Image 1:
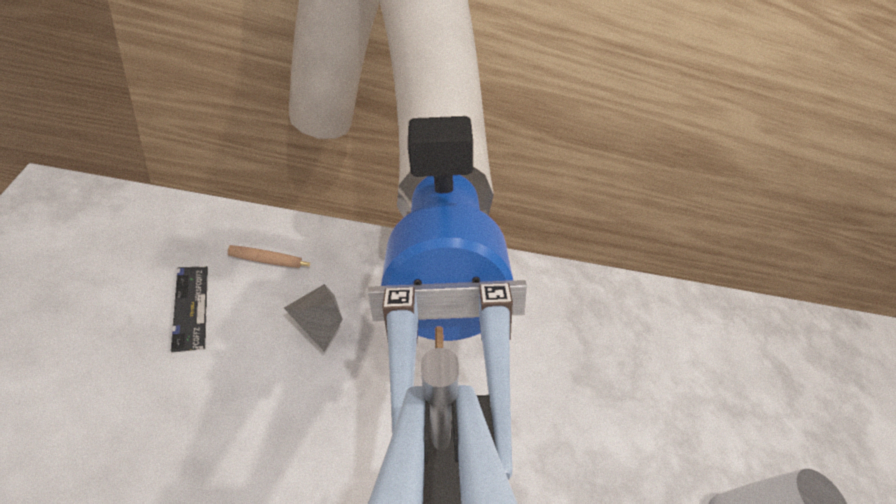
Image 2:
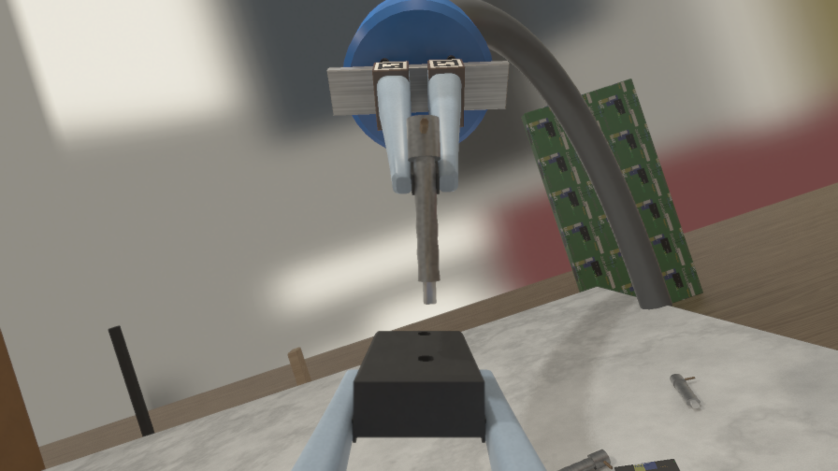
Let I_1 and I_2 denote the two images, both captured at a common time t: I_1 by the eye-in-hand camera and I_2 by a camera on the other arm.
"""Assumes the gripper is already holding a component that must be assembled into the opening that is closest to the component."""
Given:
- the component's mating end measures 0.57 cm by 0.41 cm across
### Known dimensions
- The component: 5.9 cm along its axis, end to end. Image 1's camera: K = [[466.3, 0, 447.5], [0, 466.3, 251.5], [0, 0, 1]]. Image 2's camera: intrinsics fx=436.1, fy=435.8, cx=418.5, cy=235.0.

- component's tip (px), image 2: (429, 303)
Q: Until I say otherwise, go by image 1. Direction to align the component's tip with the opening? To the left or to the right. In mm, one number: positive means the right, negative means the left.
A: +2.2
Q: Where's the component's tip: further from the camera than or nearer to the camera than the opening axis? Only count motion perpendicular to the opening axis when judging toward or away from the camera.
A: nearer
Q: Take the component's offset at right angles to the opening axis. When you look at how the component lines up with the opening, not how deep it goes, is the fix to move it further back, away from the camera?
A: Yes
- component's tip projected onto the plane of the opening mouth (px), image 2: (430, 351)
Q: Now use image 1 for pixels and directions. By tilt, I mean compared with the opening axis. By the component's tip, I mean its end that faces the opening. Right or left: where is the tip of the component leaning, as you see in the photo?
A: left
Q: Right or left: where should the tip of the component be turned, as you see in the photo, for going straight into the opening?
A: right
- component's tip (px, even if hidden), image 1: (441, 441)
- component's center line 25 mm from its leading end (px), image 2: (426, 224)
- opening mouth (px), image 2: (425, 358)
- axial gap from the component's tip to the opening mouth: 15.4 mm
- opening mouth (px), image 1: (446, 434)
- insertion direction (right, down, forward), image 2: [0.00, 1.00, -0.01]
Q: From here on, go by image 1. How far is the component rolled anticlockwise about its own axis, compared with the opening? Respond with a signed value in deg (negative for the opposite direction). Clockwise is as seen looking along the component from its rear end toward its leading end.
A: +1
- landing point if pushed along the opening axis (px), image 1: (442, 455)
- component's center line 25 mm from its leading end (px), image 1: (440, 414)
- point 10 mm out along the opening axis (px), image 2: (425, 325)
